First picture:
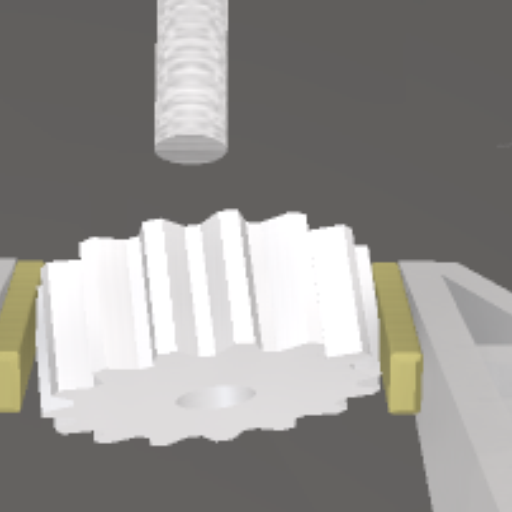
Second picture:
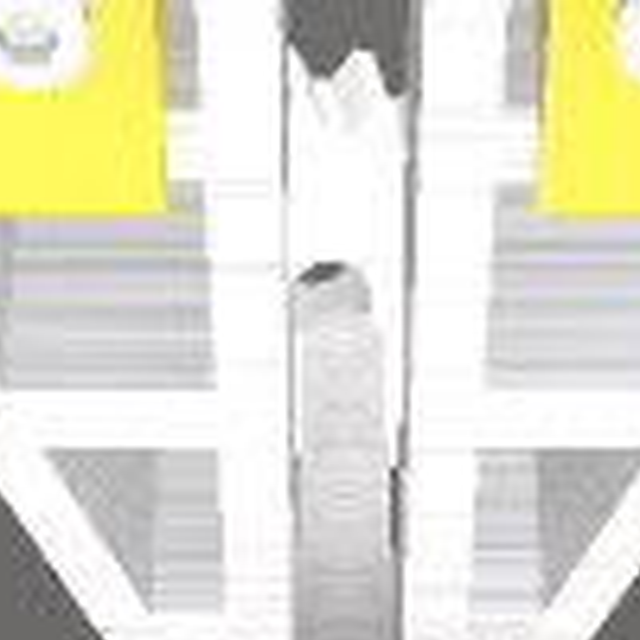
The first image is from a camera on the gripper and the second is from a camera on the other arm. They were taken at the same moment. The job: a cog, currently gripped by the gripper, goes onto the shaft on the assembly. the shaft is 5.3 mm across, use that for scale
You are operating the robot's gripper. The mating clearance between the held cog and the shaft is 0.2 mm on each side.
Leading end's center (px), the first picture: (201, 275)
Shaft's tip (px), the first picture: (190, 149)
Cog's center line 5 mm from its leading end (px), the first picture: (209, 342)
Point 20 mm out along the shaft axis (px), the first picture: (187, 417)
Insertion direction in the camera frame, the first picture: [0.00, -0.93, 0.37]
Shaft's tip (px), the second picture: (343, 352)
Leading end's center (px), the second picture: (329, 304)
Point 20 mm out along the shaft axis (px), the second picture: (342, 208)
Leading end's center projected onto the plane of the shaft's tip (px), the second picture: (329, 373)
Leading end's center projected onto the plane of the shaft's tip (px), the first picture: (202, 157)

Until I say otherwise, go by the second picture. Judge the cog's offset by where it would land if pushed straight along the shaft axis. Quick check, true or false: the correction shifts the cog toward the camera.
True

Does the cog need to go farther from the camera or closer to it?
Closer to the camera, by 1.3 mm.

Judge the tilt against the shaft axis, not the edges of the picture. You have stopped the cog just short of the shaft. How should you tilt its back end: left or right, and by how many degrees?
Right, 7°

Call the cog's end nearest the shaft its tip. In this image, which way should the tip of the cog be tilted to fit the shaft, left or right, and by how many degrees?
Left, 7 degrees
